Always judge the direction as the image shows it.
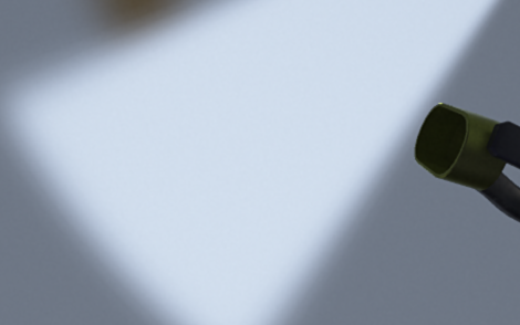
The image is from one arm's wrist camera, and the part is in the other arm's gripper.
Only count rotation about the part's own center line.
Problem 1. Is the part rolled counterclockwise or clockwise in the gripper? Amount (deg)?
Clockwise, 19°
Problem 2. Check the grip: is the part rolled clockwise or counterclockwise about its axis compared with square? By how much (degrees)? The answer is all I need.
Clockwise, 19°
